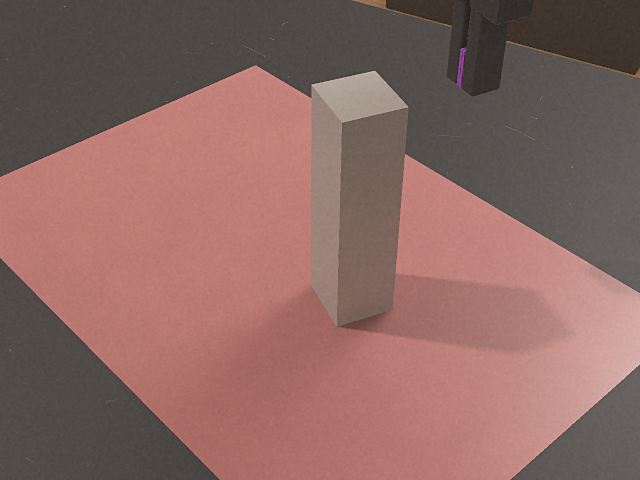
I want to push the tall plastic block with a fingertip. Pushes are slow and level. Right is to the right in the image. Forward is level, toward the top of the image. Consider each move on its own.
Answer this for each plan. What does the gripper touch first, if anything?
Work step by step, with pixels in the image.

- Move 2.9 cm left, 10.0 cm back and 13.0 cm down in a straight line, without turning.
Path of the gripper's tip: [472, 82] to [407, 426]
Height above the table: 11.2 cm to -1.9 cm
After 8.2 cm, the body of the gripper hits the tall plastic block at [375, 70].
Answer: The tall plastic block

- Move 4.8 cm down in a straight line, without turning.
Path of the gripper's tip: [472, 82] to [462, 165]
Height above the table: 11.2 cm to 6.4 cm
Nothing is in the way.
Answer: Nothing

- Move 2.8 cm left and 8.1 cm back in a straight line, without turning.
Path of the gripper's tip: [472, 82] to [428, 185]
Height above the table: 11.2 cm to 11.2 cm
Nothing is in the way.
Answer: Nothing

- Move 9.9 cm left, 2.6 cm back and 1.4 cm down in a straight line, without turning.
Path of the gripper's tip: [472, 82] to [260, 136]
Height above the table: 11.2 cm to 9.8 cm
After 4.0 cm, a finger hits the tall plastic block at [372, 101].
Answer: The tall plastic block

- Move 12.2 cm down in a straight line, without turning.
Path of the gripper's tip: [472, 82] to [448, 273]
Height above the table: 11.2 cm to -1.0 cm
After 11.3 cm, a finger hits the table at [463, 257].
Answer: The table
